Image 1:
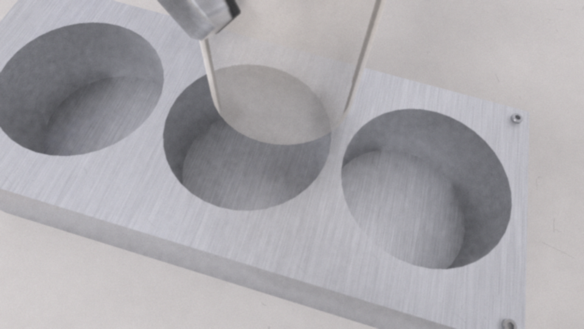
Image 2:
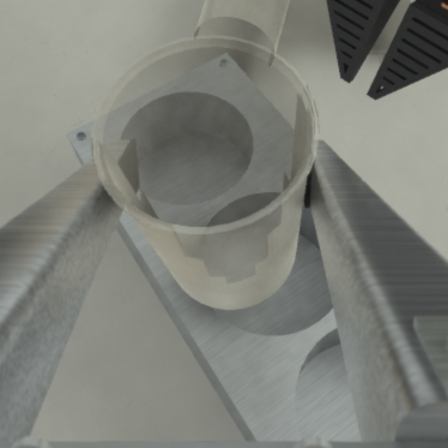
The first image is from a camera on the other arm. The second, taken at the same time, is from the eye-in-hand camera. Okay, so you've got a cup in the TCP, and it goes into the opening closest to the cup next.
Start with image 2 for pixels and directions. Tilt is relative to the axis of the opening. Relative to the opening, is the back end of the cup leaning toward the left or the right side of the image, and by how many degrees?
Toward the left side, 3 degrees
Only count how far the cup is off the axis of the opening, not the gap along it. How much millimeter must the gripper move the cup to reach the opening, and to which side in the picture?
16.5 mm to the right
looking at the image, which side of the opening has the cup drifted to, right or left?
left
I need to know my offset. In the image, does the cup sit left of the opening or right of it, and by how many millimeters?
Left of it, 16.5 mm
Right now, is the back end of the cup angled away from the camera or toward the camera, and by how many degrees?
Toward the camera, 4 degrees
